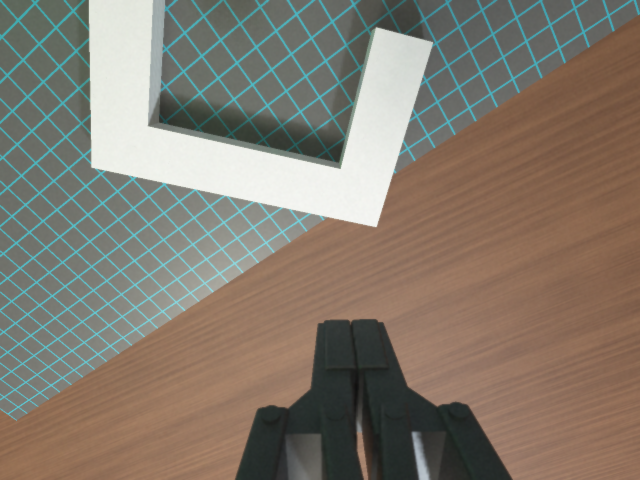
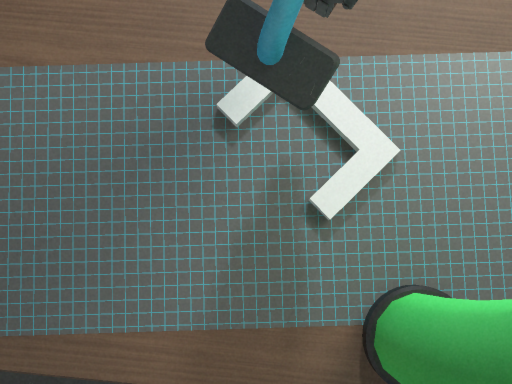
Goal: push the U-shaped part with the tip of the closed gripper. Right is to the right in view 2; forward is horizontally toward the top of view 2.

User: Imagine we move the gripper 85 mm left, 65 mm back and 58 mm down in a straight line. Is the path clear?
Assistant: Yes.
